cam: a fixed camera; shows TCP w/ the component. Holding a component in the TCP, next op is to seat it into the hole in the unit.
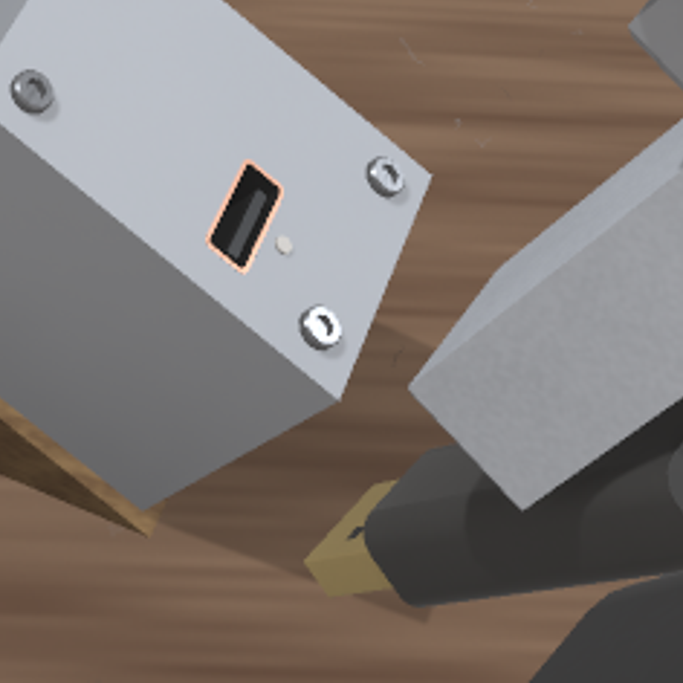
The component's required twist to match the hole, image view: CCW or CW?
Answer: CCW
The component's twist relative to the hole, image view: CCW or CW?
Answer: CW
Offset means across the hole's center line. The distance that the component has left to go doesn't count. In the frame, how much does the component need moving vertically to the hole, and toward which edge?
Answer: 33.4 mm, toward the top edge
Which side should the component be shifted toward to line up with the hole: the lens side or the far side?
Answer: the far side
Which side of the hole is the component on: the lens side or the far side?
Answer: the lens side
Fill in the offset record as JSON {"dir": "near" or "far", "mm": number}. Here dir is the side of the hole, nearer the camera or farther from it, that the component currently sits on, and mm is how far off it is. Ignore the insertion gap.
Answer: {"dir": "near", "mm": 14.6}
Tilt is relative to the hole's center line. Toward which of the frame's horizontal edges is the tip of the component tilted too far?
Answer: Toward the top edge
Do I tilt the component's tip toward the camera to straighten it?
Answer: Yes.
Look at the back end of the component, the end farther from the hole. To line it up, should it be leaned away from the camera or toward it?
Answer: Away
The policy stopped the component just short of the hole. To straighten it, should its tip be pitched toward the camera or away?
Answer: Its tip should be pitched toward the camera.
